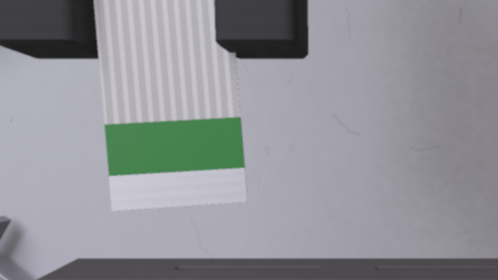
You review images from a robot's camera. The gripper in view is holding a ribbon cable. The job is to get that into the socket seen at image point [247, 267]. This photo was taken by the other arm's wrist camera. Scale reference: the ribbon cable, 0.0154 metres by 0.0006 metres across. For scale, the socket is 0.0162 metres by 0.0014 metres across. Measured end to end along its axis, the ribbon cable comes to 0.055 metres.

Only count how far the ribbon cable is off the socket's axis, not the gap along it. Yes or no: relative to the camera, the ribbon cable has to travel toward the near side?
Yes
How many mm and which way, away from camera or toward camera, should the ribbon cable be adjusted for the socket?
5.1 mm toward the camera.
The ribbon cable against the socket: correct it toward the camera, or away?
toward the camera
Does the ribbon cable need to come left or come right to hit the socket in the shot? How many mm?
Right, 7.1 mm
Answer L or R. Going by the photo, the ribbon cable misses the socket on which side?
L
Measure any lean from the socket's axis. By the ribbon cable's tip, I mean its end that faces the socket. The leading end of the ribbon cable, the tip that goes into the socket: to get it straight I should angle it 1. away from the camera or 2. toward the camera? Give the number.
1
